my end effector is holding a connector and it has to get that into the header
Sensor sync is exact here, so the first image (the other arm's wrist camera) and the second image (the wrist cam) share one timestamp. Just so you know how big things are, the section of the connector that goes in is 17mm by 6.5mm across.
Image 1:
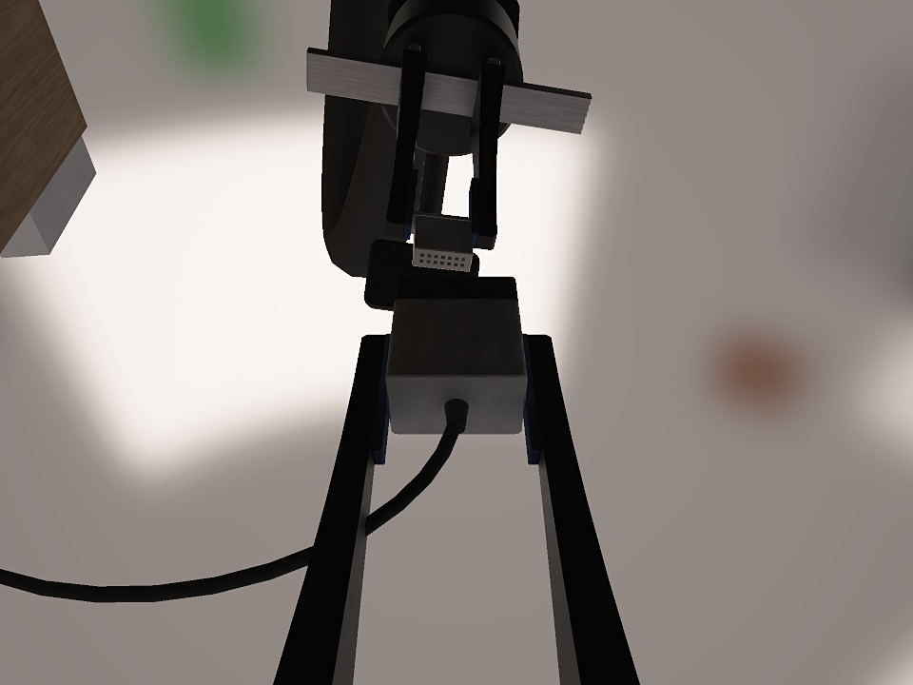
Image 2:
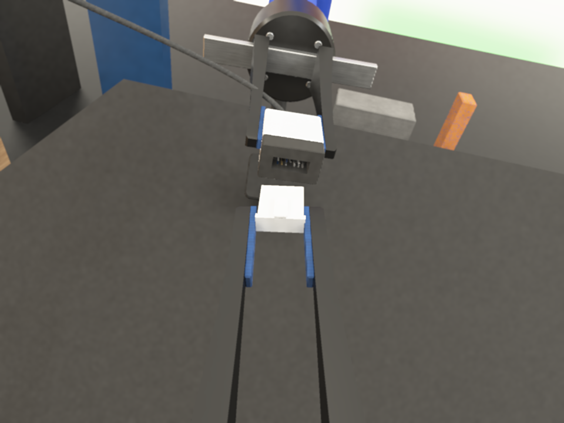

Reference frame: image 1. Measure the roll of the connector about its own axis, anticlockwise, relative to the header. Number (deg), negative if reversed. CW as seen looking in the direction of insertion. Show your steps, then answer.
Across its leading end, its midline runs from x=413, y=257 to x=471, y=263
Matched to the header, that would run from x=413, y=260 to x=471, y=259
So it's rolled about 8° anticlockwise
Final answer: 8

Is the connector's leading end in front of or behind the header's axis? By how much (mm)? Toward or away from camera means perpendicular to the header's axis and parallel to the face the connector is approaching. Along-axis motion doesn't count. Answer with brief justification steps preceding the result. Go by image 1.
Leading end at x=442, y=260, header at x=456, y=305
Gap along the axis ≈ 24.9 mm
Pushed straight in, it lands at x=441, y=315
Its miss has a component of 10.3 px away from the viewer
Scale that way ≈ 2.99 px/mm
Offset = 10.3 / 2.99 = 3.4 mm
Final answer: 3.4 mm behind

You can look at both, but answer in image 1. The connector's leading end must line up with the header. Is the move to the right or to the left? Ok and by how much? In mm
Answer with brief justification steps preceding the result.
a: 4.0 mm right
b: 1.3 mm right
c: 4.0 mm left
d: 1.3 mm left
Leading end at x=442, y=260, header at x=456, y=305
Gap along the axis ≈ 24.9 mm
Pushed straight in, it lands at x=441, y=315
Its miss has a component of 15.3 px to the left
Scale that way ≈ 3.87 px/mm
Offset = 15.3 / 3.87 = 4.0 mm
Final answer: a

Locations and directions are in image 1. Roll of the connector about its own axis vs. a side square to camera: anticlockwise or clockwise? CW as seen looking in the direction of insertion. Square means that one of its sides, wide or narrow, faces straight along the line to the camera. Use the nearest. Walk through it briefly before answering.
Across its leading end, its midline runs from x=413, y=257 to x=471, y=263
Square to the camera, that would run from x=413, y=261 to x=471, y=259
So it's rolled about 9° anticlockwise
Final answer: Anticlockwise

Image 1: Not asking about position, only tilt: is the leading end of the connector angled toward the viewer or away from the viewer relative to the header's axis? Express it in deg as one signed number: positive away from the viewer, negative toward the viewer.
-1

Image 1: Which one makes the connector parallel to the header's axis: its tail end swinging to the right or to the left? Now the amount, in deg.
2° right

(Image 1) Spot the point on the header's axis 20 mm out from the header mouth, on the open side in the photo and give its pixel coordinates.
x=456, y=260

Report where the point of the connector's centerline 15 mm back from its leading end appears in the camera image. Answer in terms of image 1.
x=441, y=233

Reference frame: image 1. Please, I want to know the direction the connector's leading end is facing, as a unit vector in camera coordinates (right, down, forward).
[0.03, 0.66, -0.75]

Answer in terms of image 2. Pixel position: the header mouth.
x=290, y=165

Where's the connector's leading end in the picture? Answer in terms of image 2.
x=282, y=192

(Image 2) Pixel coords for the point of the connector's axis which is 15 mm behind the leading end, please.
x=280, y=215

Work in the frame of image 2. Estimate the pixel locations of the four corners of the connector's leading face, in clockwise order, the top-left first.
x=261, y=185, x=303, y=186, x=302, y=199, x=262, y=197

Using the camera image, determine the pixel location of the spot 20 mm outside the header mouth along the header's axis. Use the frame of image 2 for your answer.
x=290, y=192

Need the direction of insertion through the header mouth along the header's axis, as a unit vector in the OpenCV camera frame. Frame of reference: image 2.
[0.01, -0.67, 0.75]

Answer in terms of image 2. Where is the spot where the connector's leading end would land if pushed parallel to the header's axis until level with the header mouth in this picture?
x=283, y=158
